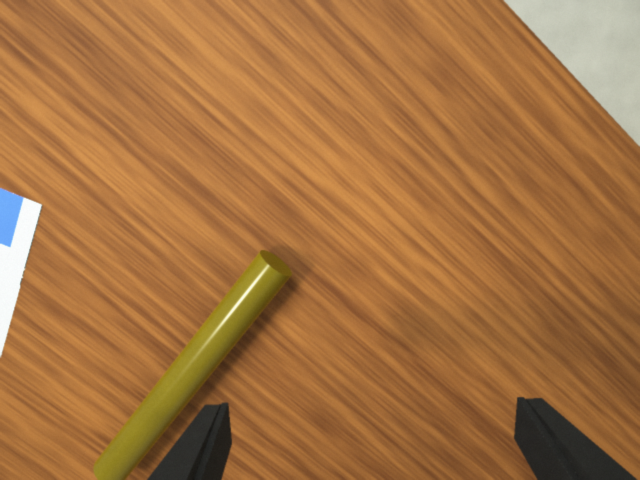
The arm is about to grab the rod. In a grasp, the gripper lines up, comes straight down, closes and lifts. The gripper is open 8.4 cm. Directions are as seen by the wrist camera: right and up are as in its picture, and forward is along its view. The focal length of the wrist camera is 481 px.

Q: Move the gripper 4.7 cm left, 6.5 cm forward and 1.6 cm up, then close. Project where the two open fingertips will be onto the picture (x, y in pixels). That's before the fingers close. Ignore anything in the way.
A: (150, 328) and (344, 323)

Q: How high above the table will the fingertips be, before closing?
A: 0.4 cm

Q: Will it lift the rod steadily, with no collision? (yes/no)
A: yes

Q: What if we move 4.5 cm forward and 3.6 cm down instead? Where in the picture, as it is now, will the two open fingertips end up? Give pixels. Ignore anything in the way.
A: (251, 469) and (467, 466)

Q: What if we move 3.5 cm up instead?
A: (230, 305) and (514, 298)
